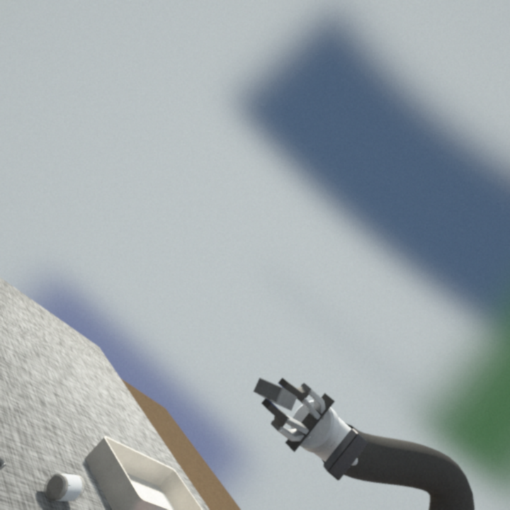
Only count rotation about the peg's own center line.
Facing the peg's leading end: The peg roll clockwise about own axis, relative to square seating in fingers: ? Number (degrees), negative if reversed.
-17
